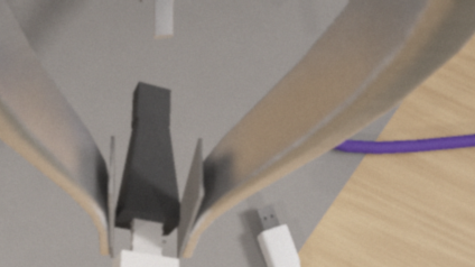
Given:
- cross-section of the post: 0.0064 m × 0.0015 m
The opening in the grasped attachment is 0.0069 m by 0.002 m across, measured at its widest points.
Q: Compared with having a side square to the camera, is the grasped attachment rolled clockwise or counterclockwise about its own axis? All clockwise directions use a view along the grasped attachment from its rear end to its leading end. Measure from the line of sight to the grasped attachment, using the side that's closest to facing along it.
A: clockwise
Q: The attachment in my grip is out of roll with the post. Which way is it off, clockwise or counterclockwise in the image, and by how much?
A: Clockwise, by 24°.
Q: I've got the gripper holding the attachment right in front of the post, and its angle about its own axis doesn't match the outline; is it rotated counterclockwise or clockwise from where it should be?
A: It's rotated 24° clockwise from where it should be.
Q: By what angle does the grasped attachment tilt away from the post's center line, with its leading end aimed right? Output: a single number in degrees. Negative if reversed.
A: 1
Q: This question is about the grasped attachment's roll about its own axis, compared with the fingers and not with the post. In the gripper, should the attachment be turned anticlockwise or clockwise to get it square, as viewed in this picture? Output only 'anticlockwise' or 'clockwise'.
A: anticlockwise
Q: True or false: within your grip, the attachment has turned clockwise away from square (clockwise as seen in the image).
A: True
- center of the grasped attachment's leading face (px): (151, 91)
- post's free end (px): (163, 36)
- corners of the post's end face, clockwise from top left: (153, 35), (172, 34), (172, 37), (153, 39)
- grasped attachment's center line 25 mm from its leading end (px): (149, 159)
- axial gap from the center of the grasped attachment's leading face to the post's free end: 20.8 mm
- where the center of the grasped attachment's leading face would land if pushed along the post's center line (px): (152, 38)
